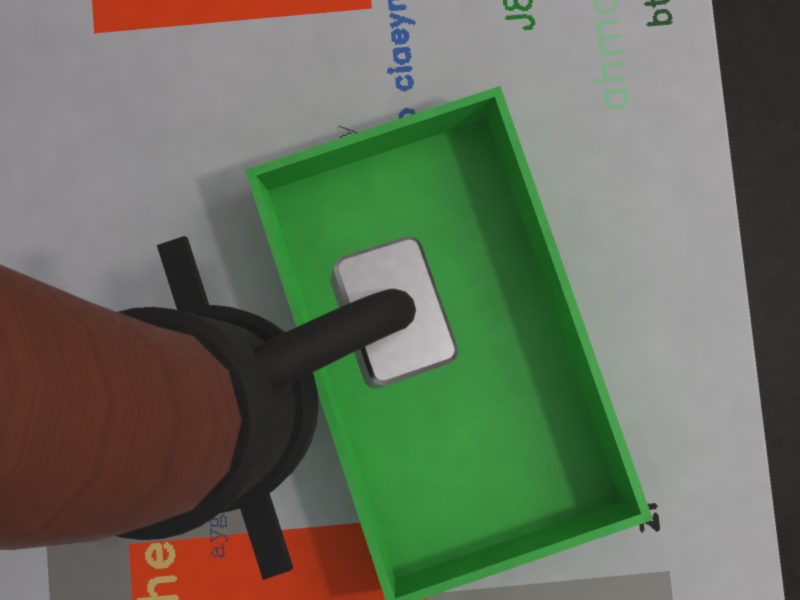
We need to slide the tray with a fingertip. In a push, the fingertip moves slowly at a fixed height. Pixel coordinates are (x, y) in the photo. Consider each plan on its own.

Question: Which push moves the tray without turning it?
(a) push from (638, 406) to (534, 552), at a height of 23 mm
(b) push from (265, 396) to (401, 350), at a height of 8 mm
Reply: (b)

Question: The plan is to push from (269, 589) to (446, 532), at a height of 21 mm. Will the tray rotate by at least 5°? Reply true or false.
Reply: true

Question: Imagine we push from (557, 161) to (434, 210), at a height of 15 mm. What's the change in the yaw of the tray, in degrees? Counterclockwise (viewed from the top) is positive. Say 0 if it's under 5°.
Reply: 20
